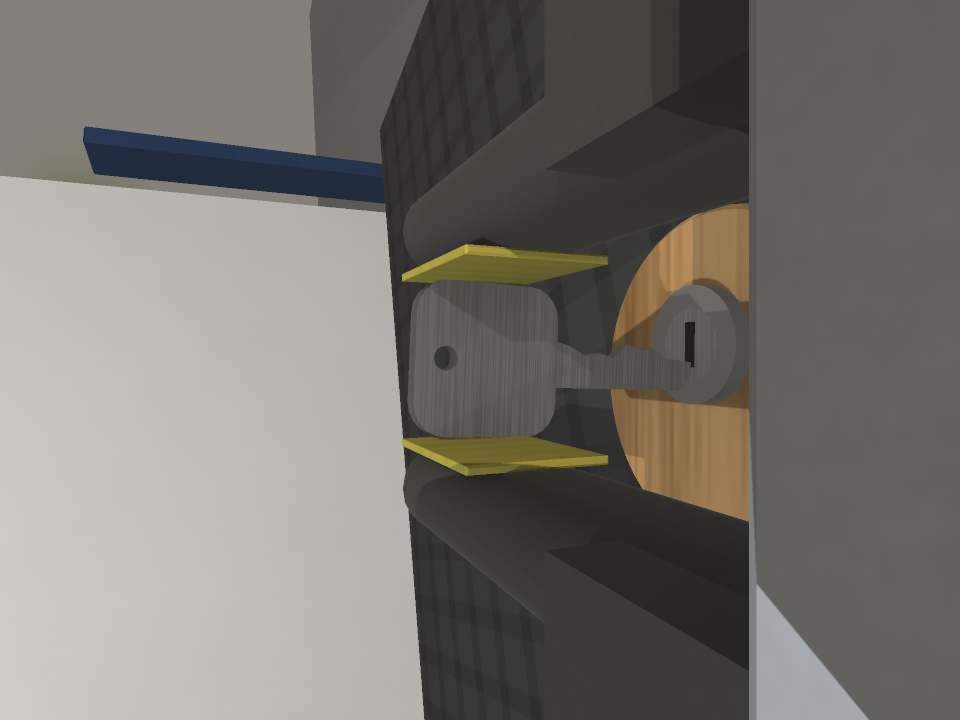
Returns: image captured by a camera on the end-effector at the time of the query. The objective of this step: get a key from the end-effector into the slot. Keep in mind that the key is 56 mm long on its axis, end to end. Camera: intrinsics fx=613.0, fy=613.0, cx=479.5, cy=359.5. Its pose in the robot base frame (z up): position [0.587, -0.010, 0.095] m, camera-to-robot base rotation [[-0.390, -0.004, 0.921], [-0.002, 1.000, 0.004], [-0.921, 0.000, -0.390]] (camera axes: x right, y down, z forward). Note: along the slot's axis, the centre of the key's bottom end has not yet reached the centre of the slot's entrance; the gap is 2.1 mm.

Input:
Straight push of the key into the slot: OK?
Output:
Not yet. Tilt the key's rear end 2° toward the bottom of the picture, pivoting on its tip. Move the key 4.8 mm toward the top of the picture and 1.4 mm away from the viewer. Then slide it straight in.

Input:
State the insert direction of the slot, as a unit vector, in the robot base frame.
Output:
[0.00, 0.00, -1.00]

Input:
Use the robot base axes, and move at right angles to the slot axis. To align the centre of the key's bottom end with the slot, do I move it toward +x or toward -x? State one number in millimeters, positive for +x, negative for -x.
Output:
1.4

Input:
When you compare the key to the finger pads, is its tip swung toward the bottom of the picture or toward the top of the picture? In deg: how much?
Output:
2° down

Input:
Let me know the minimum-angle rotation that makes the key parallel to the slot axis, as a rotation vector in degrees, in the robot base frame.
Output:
[-2, 0, 0]

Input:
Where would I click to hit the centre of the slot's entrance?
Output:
[689, 344]

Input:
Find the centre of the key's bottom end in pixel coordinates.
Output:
[686, 368]

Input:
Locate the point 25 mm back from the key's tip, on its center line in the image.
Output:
[576, 364]

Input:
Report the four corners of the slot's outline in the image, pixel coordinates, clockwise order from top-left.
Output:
[685, 322], [694, 321], [694, 367], [684, 367]

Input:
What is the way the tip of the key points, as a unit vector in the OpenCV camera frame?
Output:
[0.92, 0.04, 0.39]

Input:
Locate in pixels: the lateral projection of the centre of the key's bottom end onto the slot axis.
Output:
[681, 344]

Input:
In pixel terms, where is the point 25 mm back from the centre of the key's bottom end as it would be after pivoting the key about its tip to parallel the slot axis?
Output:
[576, 369]

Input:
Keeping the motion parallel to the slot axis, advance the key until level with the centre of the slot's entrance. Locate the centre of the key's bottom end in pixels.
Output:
[694, 368]

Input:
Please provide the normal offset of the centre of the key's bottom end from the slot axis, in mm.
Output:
5.0
